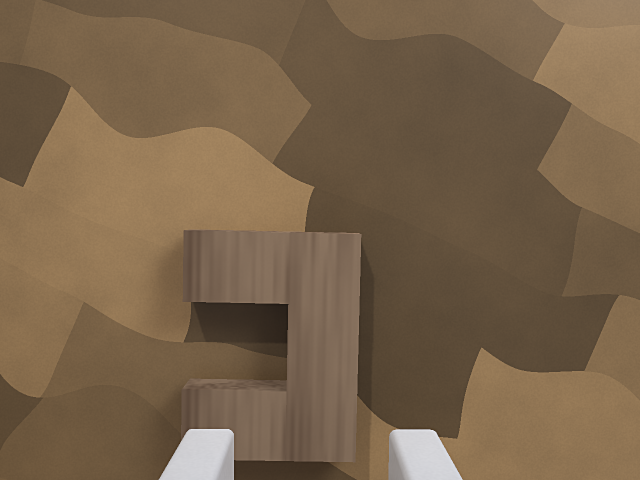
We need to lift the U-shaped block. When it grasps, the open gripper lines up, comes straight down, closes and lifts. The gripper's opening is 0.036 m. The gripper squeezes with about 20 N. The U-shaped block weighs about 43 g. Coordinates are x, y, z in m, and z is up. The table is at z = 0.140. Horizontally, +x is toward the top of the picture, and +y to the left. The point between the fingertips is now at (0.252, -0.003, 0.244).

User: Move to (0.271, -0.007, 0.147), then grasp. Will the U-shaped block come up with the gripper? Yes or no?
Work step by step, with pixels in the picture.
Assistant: Open fingertips: (278, 314) and (367, 315)
Their height above the table: 0.007 m
Way in: a finger hits the U-shaped block at (273, 296).
Answer: No

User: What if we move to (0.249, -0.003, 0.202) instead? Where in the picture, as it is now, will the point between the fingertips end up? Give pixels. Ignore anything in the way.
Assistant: (312, 418)
